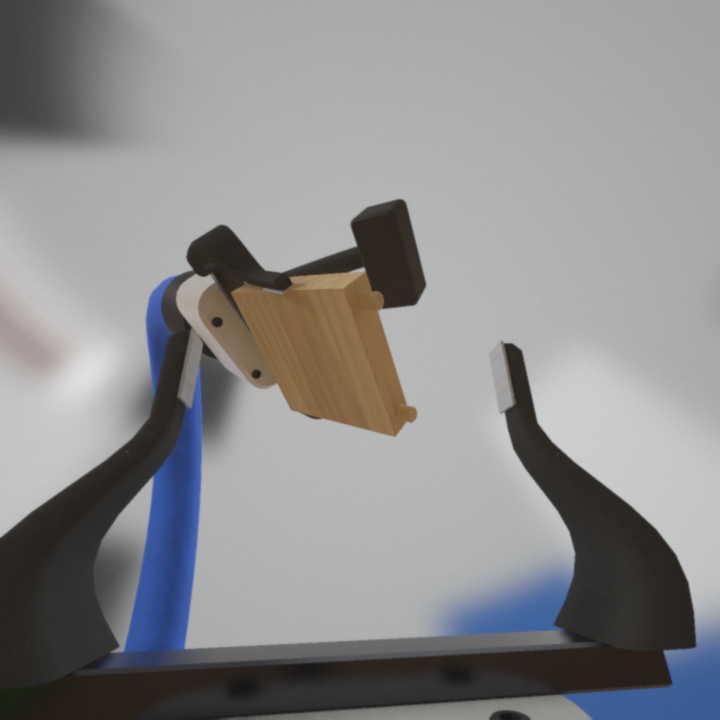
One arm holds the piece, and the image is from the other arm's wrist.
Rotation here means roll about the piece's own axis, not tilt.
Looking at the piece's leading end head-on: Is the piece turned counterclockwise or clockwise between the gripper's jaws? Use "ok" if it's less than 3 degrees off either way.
Clockwise

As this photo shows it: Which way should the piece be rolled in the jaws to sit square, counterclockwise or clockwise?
Counterclockwise
